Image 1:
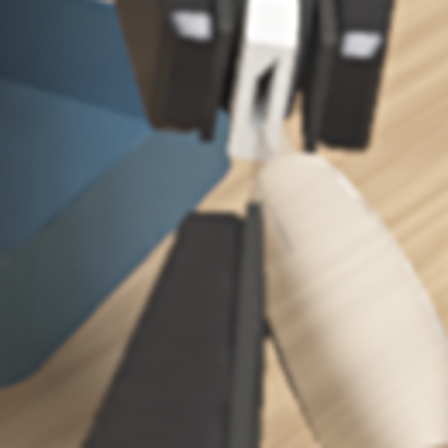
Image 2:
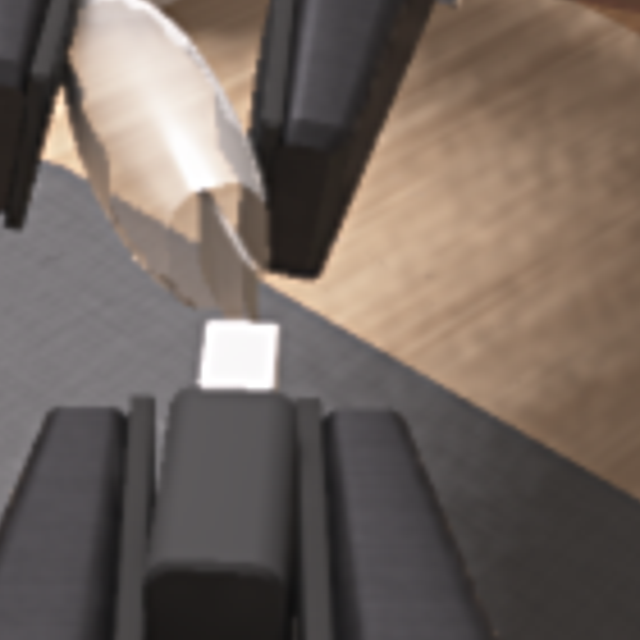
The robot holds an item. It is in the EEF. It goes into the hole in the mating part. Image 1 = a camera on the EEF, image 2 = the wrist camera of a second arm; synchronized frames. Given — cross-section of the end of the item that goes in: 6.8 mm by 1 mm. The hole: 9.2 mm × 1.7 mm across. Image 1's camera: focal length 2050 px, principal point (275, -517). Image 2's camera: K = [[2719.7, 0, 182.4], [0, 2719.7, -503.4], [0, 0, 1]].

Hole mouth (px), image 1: (261, 101)
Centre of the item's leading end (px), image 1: (259, 145)
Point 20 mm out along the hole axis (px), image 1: (251, 241)
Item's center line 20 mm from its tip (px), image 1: (341, 309)
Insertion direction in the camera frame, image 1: [0.03, -0.25, 0.97]
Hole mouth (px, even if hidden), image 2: (242, 409)
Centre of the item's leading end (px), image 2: (251, 304)
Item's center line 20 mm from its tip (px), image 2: (167, 156)
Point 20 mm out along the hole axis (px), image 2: (260, 231)
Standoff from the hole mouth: 9 mm
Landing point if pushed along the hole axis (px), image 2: (242, 388)
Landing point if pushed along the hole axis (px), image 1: (263, 87)
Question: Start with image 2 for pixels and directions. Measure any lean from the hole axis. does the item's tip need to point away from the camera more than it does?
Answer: yes
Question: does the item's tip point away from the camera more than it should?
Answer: no
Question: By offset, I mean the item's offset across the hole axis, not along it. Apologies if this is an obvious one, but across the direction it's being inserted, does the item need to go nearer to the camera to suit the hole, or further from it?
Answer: further
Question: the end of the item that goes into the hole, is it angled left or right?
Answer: right
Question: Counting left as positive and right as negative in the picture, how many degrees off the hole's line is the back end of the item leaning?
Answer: 20.1°
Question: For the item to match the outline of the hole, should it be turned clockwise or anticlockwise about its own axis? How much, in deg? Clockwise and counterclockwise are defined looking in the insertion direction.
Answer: 1.7° anticlockwise
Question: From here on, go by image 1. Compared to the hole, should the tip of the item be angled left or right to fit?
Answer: Right.
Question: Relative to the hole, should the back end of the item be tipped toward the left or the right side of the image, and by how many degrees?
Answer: Toward the left side, 20.1 degrees
